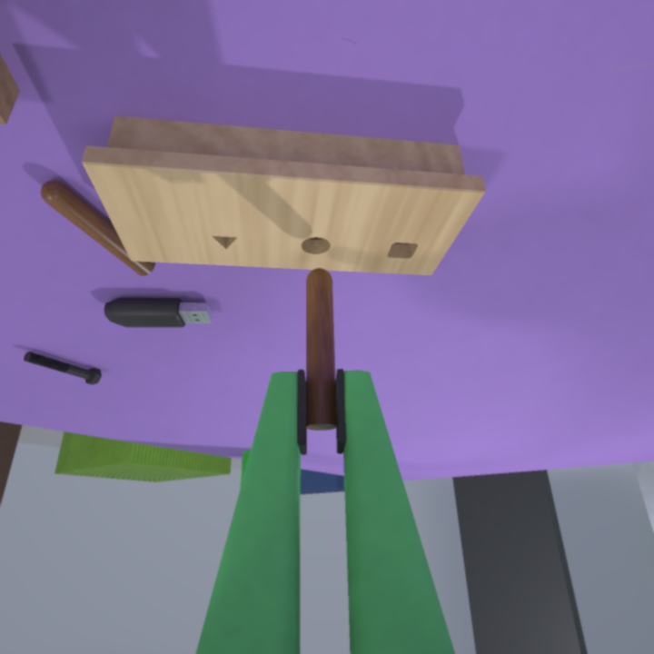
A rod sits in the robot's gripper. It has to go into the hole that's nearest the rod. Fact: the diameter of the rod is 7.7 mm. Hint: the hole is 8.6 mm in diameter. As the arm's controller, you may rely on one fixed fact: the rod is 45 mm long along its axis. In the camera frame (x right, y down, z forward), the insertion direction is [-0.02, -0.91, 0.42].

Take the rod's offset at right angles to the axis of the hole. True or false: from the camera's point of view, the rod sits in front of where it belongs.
False
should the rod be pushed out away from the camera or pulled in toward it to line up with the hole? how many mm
pulled in toward the camera, 1 mm
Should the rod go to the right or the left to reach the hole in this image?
The left
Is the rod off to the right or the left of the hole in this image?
The right
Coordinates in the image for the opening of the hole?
(315, 246)
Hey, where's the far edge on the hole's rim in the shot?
(315, 254)
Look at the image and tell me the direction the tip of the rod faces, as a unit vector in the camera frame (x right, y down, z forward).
[-0.02, -0.91, 0.42]
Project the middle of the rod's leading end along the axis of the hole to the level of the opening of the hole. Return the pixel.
(318, 247)
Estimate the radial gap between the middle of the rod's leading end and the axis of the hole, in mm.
1 mm
